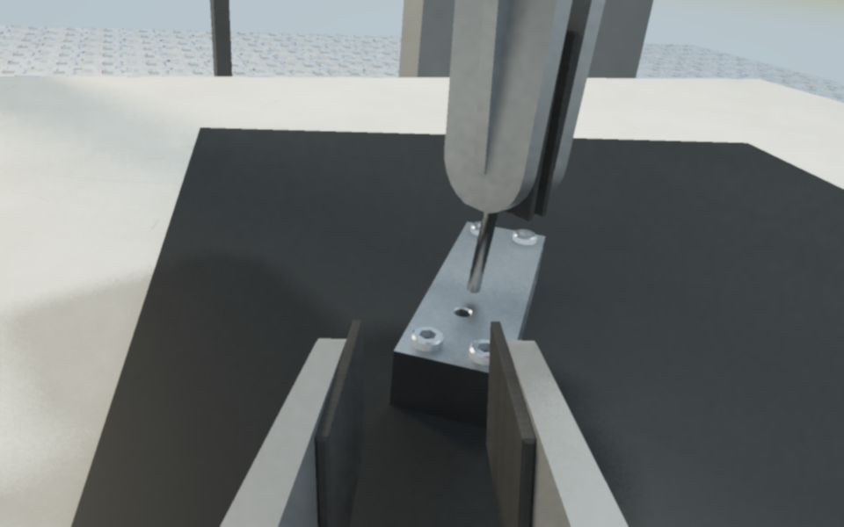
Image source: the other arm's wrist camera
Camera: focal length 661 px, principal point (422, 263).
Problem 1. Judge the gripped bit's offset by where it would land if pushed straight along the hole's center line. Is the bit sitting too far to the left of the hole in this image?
No

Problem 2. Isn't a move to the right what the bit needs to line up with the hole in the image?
No

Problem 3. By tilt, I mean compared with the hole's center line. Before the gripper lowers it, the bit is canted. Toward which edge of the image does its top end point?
Right

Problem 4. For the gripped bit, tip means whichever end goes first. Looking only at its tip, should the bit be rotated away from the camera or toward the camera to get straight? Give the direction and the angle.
Toward the camera, 3°

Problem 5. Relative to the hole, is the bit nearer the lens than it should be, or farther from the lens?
Farther

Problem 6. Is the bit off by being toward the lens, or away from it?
Away from the lens, 6.8 mm.

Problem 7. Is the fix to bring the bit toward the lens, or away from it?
Toward the lens, 6.8 mm.
